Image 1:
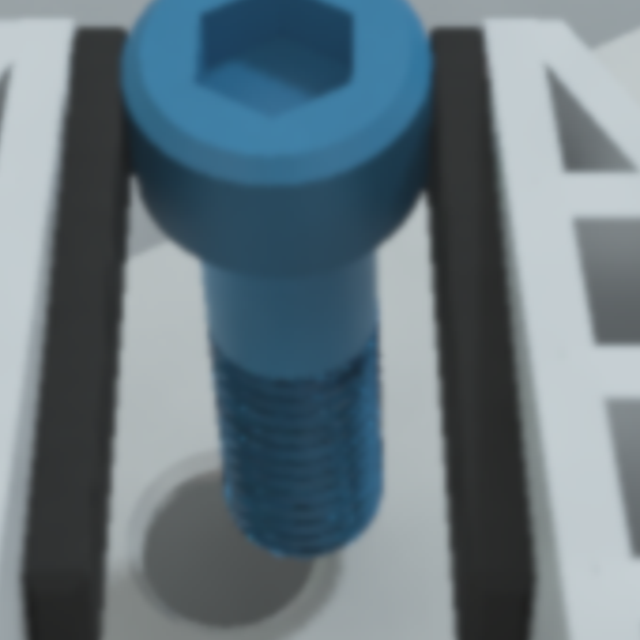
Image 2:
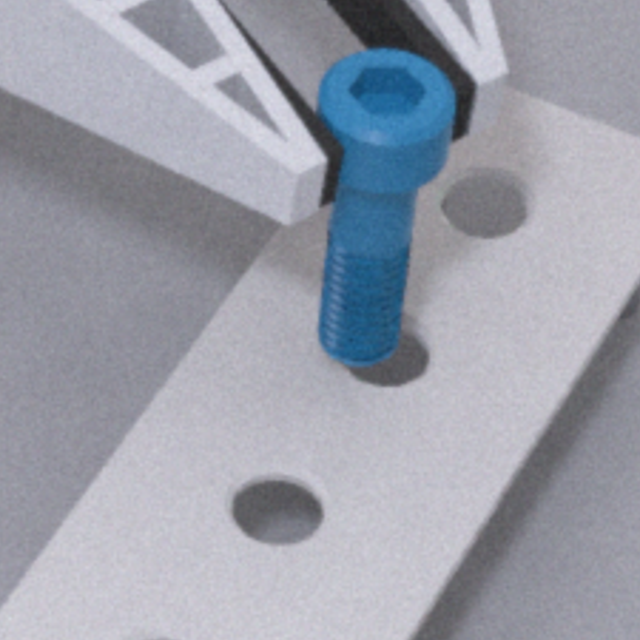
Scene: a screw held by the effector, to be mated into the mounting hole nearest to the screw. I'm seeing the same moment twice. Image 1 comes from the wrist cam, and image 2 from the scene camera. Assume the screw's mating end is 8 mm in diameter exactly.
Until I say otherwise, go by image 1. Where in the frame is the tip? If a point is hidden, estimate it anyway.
(304, 489)
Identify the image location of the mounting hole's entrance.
(228, 538)
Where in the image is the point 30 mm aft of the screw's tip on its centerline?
(277, 91)
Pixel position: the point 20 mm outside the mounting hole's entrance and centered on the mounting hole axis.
(206, 304)
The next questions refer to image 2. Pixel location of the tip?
(357, 338)
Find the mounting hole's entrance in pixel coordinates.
(385, 347)
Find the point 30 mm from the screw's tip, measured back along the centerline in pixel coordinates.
(385, 112)
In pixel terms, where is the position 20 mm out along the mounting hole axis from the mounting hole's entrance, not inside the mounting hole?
(401, 202)
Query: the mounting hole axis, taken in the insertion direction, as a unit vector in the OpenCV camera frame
[-0.04, 0.63, 0.77]
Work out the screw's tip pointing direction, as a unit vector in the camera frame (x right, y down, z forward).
[-0.05, 0.63, 0.77]
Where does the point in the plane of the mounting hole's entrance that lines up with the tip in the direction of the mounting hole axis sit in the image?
(354, 365)
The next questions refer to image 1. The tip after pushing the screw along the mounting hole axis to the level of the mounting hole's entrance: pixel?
(306, 531)
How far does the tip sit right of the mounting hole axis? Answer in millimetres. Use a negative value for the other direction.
+4
